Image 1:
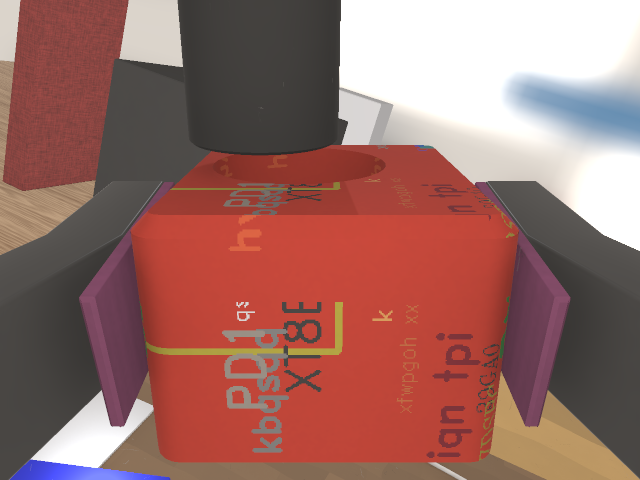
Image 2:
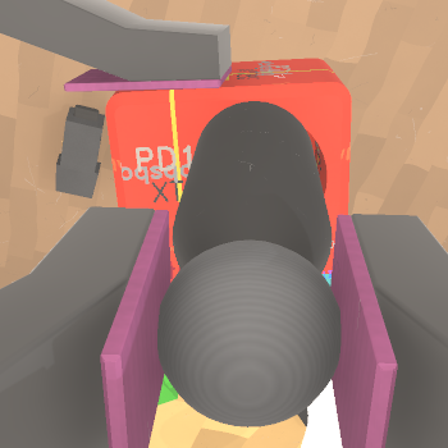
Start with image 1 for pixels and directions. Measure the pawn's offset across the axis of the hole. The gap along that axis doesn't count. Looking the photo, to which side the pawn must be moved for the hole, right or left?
Right
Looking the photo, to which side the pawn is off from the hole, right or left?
Left
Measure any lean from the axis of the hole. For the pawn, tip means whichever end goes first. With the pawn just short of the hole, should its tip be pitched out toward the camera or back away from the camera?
Out toward the camera
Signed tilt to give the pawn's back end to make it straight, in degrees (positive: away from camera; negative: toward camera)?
+2°
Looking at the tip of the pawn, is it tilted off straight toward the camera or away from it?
Away
